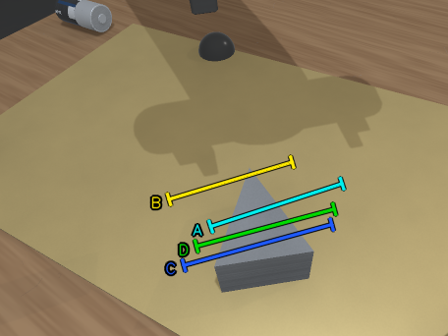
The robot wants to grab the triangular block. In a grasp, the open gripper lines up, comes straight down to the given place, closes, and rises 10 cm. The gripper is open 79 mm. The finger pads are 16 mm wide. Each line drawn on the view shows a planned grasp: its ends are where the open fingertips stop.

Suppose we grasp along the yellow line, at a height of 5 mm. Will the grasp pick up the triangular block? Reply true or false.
false
